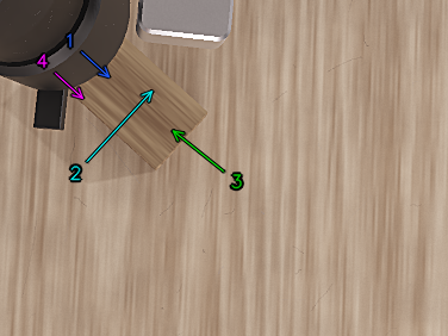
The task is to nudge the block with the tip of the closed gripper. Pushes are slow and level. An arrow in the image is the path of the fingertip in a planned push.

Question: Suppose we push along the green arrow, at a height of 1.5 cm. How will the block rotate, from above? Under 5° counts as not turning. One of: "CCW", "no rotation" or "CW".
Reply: no rotation
